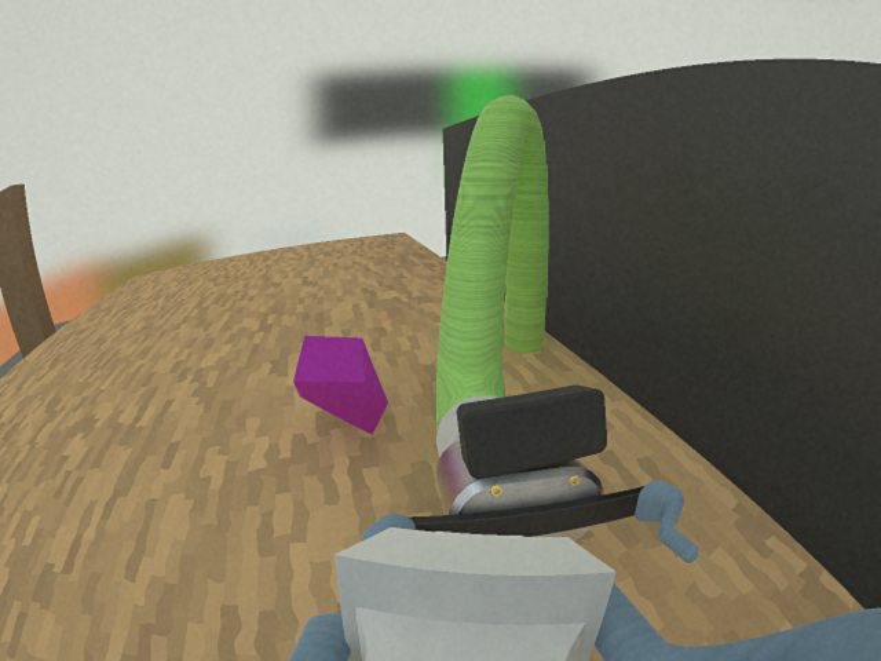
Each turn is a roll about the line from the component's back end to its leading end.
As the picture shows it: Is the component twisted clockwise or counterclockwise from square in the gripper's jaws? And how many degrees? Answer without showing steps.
Clockwise, 8°
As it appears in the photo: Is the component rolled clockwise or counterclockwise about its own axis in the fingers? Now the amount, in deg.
Clockwise, 8°
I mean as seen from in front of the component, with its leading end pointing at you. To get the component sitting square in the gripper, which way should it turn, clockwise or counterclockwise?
Clockwise
